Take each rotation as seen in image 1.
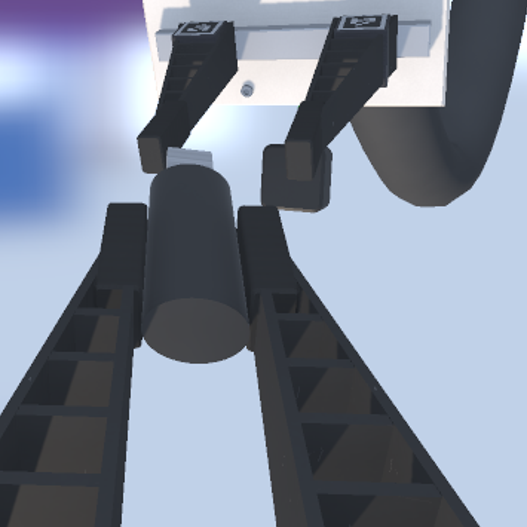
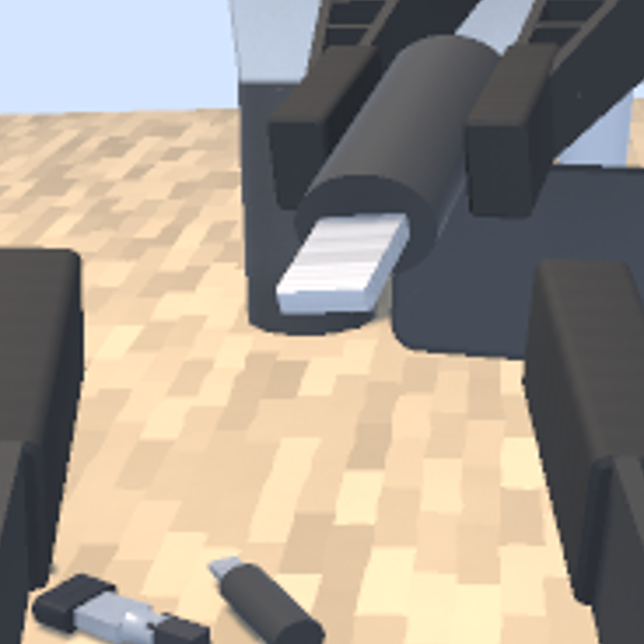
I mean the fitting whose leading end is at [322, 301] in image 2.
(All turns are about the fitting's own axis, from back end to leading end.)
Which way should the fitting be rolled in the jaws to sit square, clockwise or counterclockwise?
Counterclockwise

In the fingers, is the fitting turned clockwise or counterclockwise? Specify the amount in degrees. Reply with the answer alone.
6° clockwise

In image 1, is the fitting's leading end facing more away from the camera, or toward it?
Away
